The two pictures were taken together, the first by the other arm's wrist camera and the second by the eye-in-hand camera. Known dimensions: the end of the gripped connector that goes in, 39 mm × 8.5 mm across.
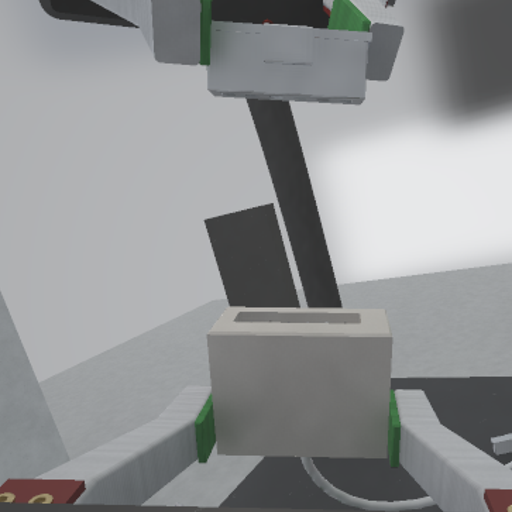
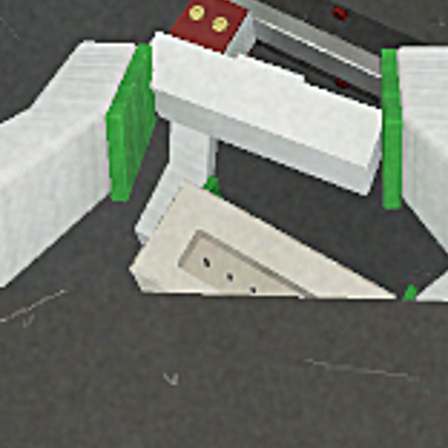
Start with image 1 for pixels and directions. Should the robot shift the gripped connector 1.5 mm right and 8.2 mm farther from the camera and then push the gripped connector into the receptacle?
No. Tilt the gripped connector's rear end 2° left and 5° closer to the camera, pivoting on its leading end. Twist it 6° clockwise, as seen from its rear end. Then make that move, and slide it straight in.
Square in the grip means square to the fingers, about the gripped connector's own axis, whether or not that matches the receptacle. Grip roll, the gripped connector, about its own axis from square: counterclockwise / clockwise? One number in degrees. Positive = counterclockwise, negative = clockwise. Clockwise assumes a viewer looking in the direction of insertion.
-20
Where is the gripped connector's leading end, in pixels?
(287, 97)
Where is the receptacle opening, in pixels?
(298, 317)
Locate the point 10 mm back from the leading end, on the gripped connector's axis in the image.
(288, 55)
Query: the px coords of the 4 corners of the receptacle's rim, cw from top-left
(239, 311), (360, 313), (361, 323), (232, 321)
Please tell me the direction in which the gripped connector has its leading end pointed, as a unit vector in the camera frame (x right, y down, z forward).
[-0.04, 0.97, 0.22]
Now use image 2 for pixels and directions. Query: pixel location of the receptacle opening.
(263, 291)
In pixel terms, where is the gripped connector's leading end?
(268, 131)
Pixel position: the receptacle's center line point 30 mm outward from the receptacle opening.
(254, 243)
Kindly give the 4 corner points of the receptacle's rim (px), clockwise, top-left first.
(198, 227), (355, 317), (335, 361), (175, 265)
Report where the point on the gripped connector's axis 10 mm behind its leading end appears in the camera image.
(260, 108)
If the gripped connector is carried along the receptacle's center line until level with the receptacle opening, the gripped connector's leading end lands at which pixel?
(284, 256)
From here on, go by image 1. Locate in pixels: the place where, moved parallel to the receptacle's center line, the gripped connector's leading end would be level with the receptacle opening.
(293, 327)
